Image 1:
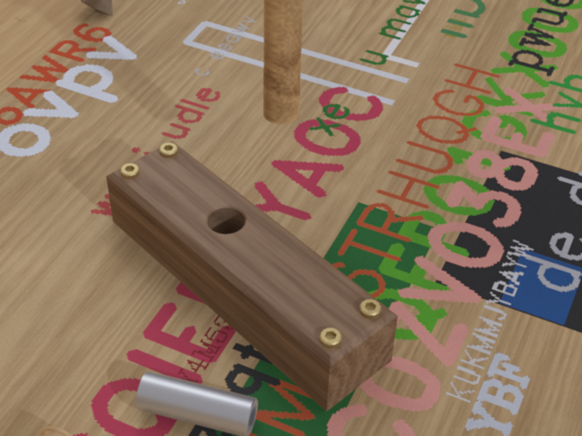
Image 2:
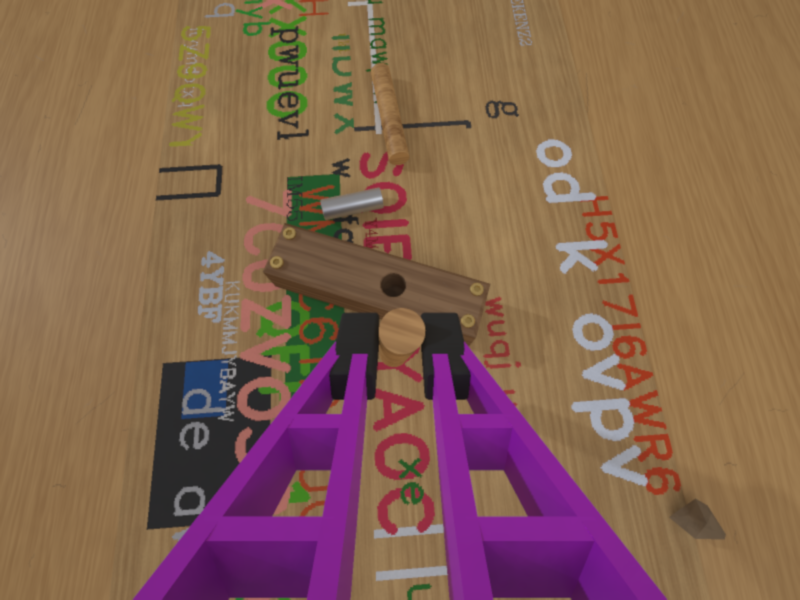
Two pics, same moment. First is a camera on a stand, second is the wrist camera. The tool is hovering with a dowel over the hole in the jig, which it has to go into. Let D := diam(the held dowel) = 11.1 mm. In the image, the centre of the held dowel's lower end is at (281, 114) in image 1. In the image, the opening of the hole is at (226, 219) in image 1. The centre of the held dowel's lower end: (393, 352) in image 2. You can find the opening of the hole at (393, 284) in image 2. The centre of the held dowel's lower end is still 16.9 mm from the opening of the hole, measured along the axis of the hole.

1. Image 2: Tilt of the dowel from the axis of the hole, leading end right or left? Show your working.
Leading end at (393, 352)
50 mm back along its center line: (399, 336)
If it were straight, that would be at (391, 319)
The difference has a component of 8.9 px right
At about 3.74 px/mm, that's 8.9 / 3.74 = 2.4 mm
Its upper end leans asin(2.4 / 50) = 3° that way, so its leading end points left
So: left
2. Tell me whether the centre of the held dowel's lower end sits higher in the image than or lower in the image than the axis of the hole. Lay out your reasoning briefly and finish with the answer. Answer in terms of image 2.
Leading end at (393, 352), hole at (393, 284)
Gap along the axis ≈ 16.9 mm
Pushed straight in, it lands at (394, 359)
Its miss has a component of 74.7 px toward the bottom of the picture
Scale that way ≈ 2.23 px/mm
Offset = 74.7 / 2.23 = 33.5 mm
So: lower
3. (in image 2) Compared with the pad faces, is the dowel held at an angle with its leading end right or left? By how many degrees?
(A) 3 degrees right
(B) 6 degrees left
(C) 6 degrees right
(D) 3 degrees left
D
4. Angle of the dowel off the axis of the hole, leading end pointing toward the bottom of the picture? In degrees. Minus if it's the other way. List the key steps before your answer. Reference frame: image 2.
Leading end at (393, 352)
50 mm back along its center line: (399, 336)
If it were straight, that would be at (391, 319)
The difference has a component of 16.7 px toward the bottom of the picture
At about 3.65 px/mm, that's 16.7 / 3.65 = 4.6 mm
Its upper end leans asin(4.6 / 50) = 5° that way, so its leading end points toward the top of the picture
So: -5
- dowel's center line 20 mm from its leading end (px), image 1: (282, 57)
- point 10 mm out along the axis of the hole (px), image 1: (225, 195)
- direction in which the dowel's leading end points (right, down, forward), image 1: [-0.02, 0.79, 0.62]
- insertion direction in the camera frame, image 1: [-0.02, 0.72, 0.70]
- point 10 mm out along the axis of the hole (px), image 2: (393, 276)
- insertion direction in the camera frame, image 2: [0.00, 0.30, 0.95]
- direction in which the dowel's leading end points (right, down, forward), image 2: [-0.05, 0.21, 0.98]
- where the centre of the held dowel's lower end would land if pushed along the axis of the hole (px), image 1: (280, 156)
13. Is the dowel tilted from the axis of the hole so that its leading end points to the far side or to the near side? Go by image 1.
near side
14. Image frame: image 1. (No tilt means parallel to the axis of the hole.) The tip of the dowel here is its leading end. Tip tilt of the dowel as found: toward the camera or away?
As found, the tip is tilted 6° toward the camera.
